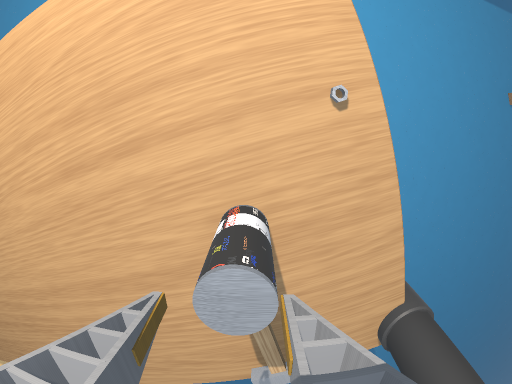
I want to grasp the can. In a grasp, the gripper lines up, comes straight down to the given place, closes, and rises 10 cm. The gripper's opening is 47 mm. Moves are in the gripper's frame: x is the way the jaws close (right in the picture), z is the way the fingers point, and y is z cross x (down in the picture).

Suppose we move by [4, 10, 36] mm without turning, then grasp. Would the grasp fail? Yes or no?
Yes
